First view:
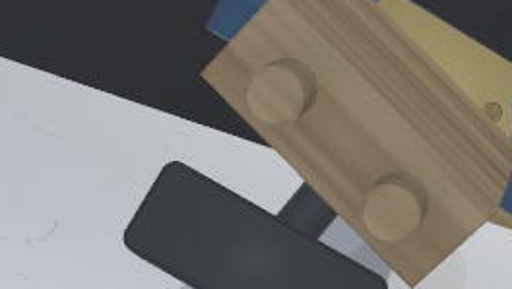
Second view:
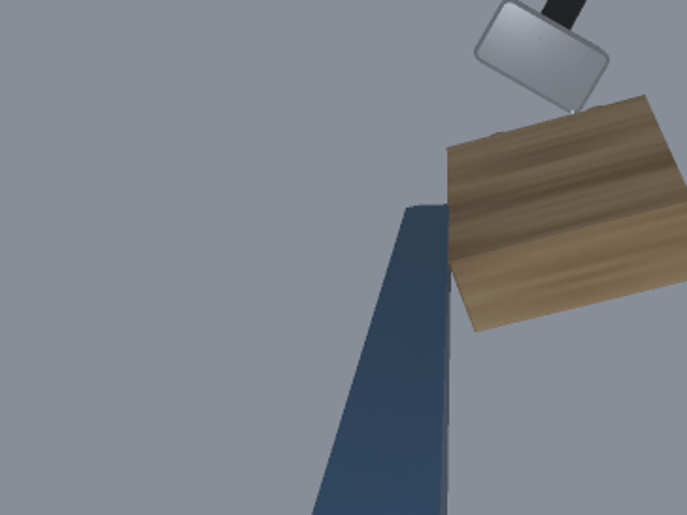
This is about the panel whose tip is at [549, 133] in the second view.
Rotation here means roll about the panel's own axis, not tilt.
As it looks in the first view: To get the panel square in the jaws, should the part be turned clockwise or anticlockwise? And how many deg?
Anticlockwise, 14.2 degrees
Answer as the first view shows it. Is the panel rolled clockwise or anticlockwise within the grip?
Clockwise
